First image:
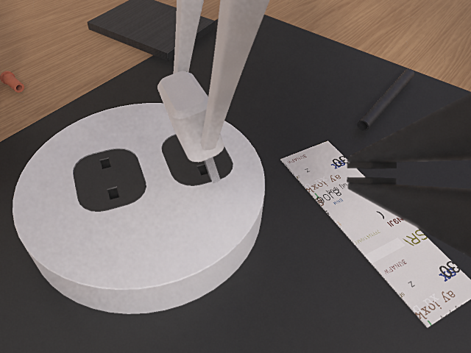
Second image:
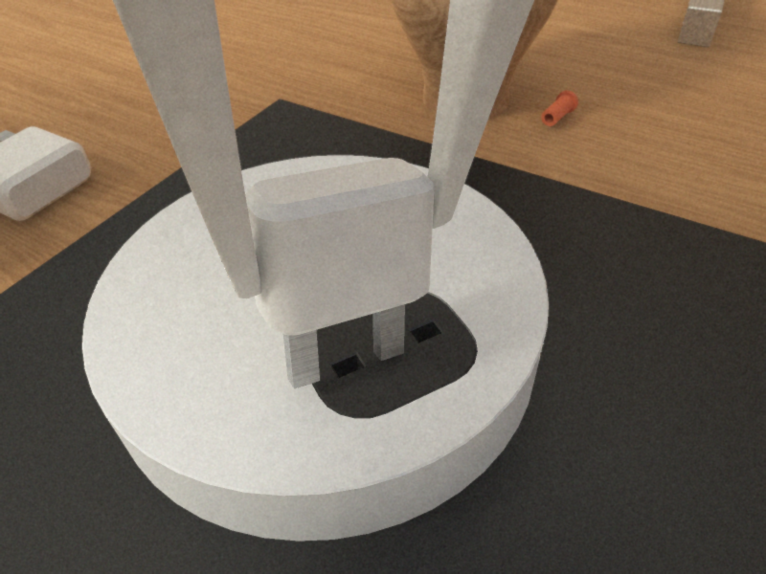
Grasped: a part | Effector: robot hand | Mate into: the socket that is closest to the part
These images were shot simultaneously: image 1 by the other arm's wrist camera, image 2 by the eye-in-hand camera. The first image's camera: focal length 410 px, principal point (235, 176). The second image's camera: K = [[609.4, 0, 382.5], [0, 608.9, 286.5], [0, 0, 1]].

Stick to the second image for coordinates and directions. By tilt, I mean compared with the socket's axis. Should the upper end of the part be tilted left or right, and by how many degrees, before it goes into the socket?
Left, 3 degrees
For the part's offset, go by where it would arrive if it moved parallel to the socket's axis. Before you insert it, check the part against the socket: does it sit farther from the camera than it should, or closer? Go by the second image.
Closer
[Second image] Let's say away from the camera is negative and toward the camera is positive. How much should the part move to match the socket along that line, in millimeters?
-6.9 mm
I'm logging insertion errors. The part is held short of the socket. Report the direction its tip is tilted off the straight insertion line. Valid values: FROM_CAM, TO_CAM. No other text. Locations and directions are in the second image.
TO_CAM
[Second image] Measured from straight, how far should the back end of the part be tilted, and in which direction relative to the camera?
14°, toward the camera
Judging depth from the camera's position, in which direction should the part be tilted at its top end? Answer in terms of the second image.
Toward the camera's position
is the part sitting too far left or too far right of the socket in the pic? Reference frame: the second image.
too far left
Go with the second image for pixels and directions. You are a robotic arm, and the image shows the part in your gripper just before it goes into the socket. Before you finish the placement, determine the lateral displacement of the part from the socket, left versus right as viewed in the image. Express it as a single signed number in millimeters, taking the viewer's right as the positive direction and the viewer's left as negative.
-10.1 mm
